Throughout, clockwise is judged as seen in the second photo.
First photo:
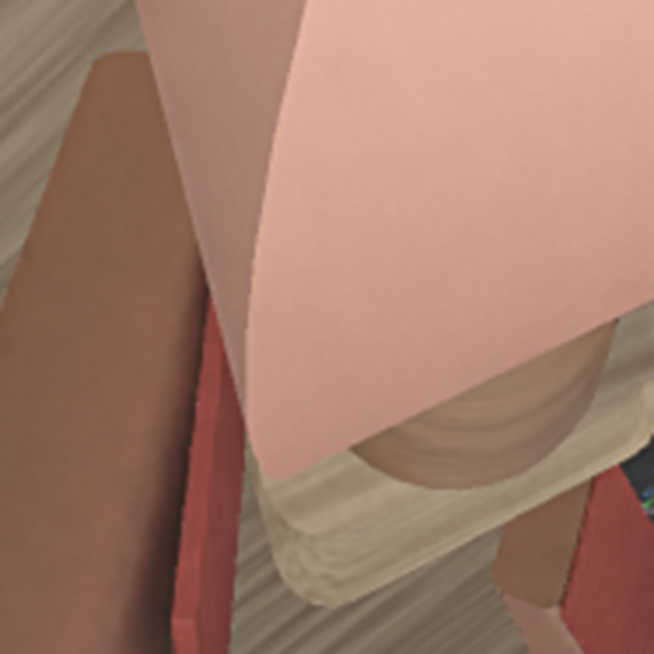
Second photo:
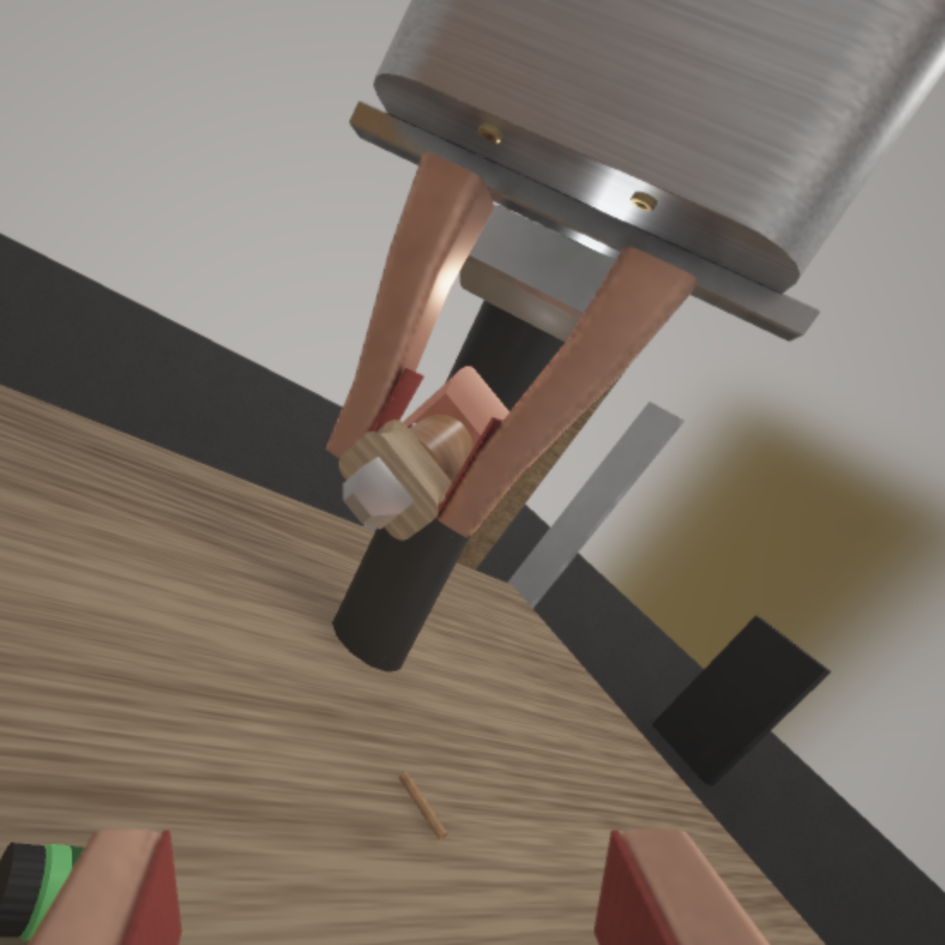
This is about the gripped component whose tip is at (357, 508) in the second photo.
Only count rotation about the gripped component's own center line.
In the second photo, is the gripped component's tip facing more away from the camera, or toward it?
toward
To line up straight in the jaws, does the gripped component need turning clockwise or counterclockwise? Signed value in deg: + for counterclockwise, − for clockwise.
21
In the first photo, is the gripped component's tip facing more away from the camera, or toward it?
away
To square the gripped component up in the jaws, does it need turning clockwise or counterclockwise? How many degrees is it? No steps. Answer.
counterclockwise, 21°
